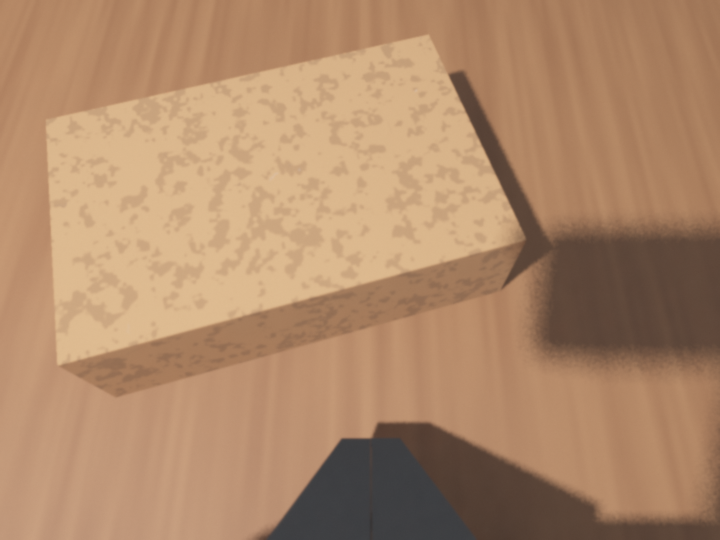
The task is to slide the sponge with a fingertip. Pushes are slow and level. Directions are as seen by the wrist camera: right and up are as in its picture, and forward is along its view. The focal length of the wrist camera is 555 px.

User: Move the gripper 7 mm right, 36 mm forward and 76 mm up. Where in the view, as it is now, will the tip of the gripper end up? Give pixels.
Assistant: (393, 152)

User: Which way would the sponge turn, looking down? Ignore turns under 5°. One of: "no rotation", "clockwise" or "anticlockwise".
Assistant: anticlockwise

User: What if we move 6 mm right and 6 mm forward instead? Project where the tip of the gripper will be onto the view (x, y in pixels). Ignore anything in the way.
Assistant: (397, 453)

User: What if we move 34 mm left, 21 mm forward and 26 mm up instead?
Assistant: (237, 331)

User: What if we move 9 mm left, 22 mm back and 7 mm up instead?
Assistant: (324, 465)
